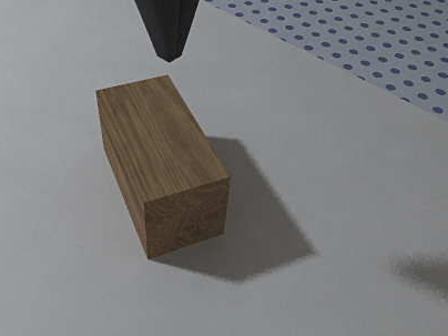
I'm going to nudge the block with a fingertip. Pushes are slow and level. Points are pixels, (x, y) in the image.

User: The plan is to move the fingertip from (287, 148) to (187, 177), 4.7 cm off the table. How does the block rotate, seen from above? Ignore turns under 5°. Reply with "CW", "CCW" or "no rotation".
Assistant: CW
